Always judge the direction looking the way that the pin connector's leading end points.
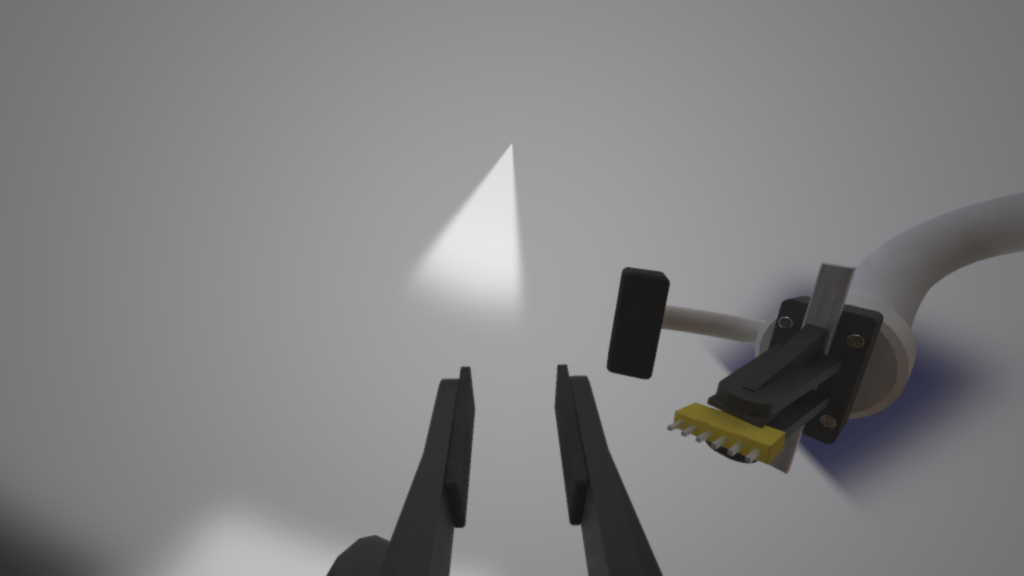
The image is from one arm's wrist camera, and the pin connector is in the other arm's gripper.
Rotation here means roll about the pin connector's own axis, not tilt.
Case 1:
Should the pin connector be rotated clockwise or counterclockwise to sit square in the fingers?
Counterclockwise
